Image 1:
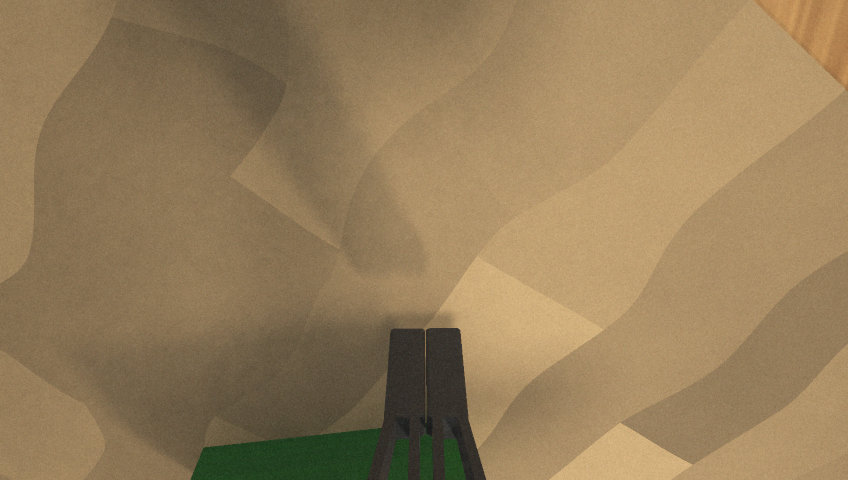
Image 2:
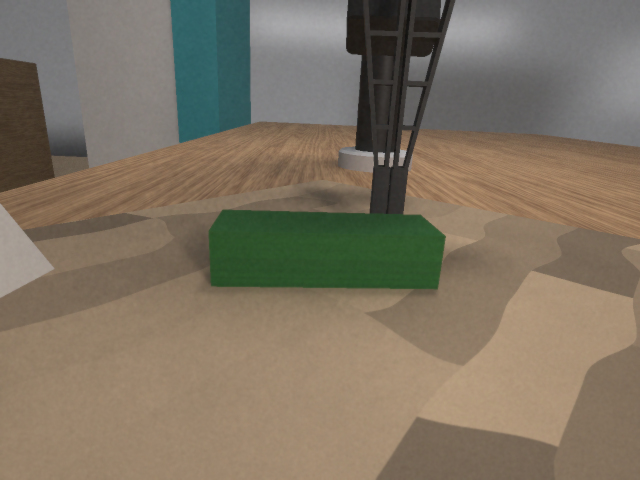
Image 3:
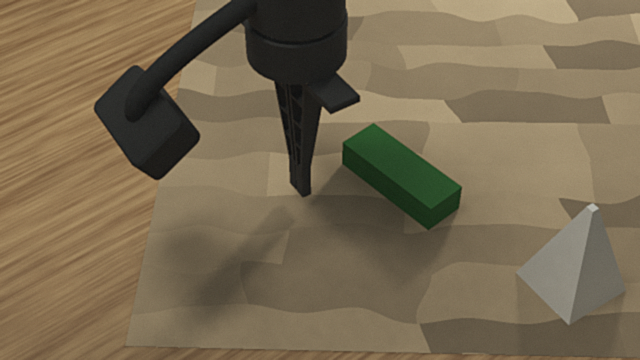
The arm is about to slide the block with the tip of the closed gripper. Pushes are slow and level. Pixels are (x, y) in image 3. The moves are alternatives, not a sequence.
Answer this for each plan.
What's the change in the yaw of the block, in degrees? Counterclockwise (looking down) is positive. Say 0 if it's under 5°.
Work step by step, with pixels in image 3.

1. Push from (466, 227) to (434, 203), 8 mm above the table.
Center of mass: (400, 174)
Looking along the push, its line passes 1 mm right of the center of mass.
That leaves almost no lever to turn it.
Answer: 0

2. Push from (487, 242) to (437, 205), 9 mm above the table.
Center of mass: (400, 174)
The line of the push goes through the center of mass.
That leaves almost no lever to turn it.
Answer: 0
